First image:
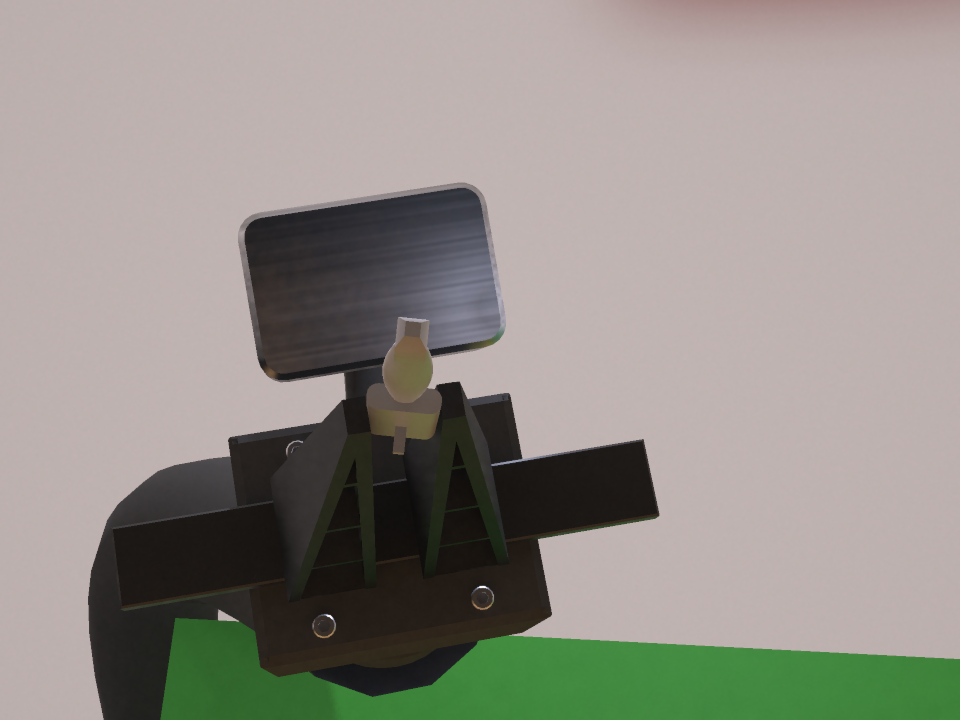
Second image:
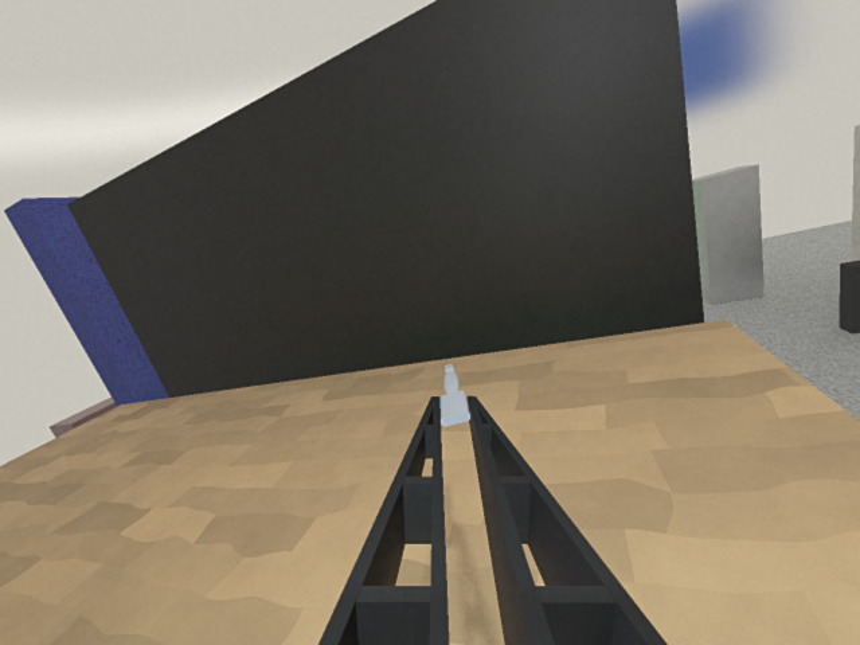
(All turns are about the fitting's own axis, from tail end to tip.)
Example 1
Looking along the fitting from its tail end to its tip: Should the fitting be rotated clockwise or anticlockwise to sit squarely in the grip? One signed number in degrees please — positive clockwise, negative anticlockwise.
15
